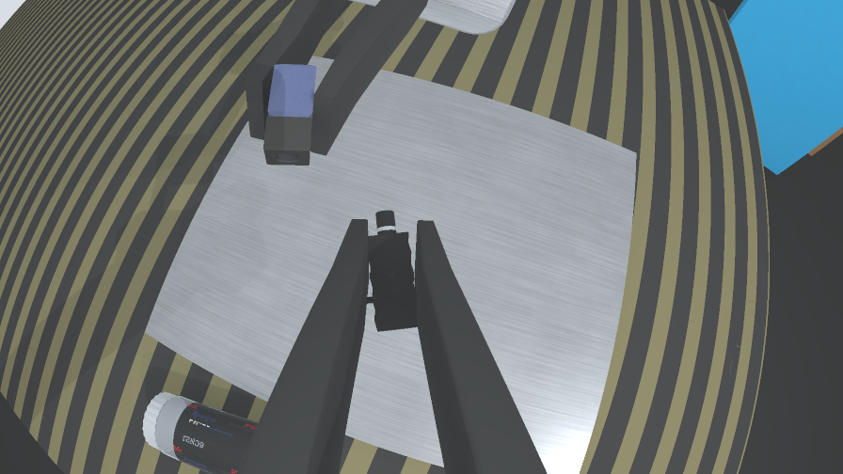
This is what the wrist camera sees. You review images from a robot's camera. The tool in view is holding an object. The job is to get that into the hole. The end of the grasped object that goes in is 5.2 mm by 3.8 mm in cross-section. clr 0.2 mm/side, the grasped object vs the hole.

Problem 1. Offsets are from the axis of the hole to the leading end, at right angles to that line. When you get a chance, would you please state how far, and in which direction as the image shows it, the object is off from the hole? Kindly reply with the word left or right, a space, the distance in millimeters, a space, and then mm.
right 24 mm
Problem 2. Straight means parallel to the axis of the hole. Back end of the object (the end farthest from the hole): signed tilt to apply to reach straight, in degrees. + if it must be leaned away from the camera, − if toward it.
4°
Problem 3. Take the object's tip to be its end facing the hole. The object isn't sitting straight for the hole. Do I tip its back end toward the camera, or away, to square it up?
Away
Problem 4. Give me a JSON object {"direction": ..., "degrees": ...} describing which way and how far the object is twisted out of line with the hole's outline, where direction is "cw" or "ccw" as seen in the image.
{"direction": "ccw", "degrees": 12}
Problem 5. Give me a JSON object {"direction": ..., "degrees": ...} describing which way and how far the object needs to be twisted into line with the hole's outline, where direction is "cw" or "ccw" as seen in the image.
{"direction": "cw", "degrees": 12}
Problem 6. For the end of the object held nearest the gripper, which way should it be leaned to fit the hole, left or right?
left
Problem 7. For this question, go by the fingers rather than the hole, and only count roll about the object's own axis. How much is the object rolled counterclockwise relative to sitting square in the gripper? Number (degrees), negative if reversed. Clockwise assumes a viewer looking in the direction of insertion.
0
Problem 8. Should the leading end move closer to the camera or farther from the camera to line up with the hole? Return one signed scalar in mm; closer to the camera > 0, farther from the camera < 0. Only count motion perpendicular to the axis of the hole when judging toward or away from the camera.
24
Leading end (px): (384, 212)
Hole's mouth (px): (287, 158)
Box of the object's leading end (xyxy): [375, 210, 393, 214]
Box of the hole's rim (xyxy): [274, 154, 299, 161]
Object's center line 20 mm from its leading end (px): (392, 283)
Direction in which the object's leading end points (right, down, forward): [-0.13, -0.96, 0.26]
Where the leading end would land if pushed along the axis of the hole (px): (384, 192)
